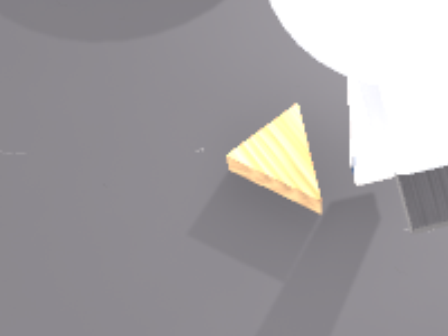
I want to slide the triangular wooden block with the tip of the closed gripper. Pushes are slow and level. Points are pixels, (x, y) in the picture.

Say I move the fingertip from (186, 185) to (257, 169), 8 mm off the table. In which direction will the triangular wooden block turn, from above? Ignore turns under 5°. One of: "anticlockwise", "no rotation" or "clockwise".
clockwise
